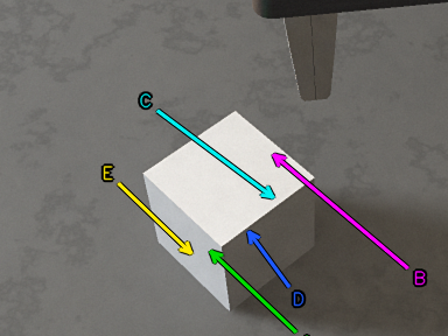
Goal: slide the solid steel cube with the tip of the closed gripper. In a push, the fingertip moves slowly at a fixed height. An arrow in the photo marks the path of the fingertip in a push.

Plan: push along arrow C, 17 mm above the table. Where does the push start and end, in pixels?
From (158, 111) to (272, 196)

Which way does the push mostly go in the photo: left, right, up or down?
right

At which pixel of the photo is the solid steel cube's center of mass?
(232, 211)

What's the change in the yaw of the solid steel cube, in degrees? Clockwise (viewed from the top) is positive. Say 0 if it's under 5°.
38
